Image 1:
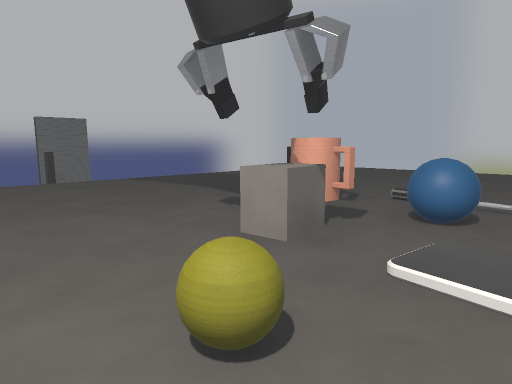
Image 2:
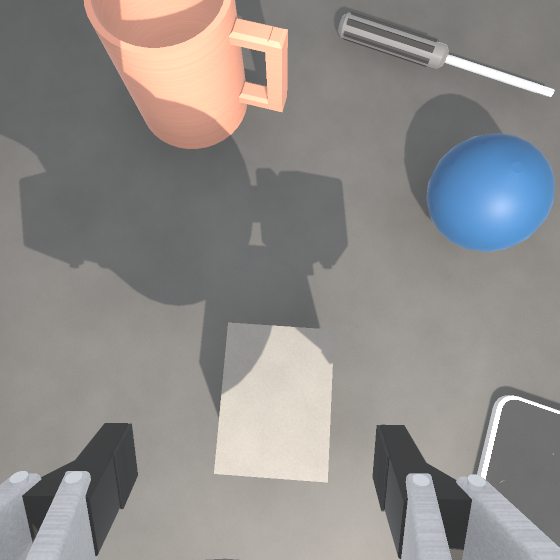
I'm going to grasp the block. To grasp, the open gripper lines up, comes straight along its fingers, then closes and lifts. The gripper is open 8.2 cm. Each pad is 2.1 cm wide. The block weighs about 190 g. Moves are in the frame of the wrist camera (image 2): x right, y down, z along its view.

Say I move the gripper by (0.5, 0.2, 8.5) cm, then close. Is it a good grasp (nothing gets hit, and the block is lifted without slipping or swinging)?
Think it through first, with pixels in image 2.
Open fingertips: (196, 391) and (349, 392)
Their height above the table: 2.5 cm
Way in: clear.
The fingers overlap it by 4.7 cm from their tips.
Width at the pads: 5.2 cm
Once gripped, the pads press on it about 5° from head-on.
Weight: about 190 g
Center of mass: (277, 396)
The pads can hold that.
Answer: Yes

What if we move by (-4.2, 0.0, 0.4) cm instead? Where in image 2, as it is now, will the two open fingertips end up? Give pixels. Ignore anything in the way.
(20, 445) and (253, 446)

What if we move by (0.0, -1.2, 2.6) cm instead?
(156, 394) and (360, 395)

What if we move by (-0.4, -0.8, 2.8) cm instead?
(148, 403) and (349, 404)
